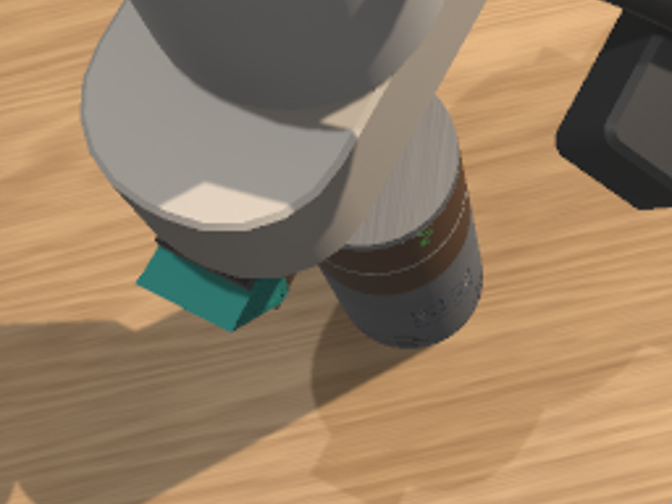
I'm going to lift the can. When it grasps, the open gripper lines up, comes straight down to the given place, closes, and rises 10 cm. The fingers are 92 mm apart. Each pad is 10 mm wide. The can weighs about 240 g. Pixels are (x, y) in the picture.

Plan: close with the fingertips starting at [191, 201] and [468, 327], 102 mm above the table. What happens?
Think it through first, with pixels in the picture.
Way in: clear.
The fingers overlap it by 32 mm from their tips.
They meet a corner or a slope.
That's too steep for friction to hold.
Answer: It slips out as the fingers close.
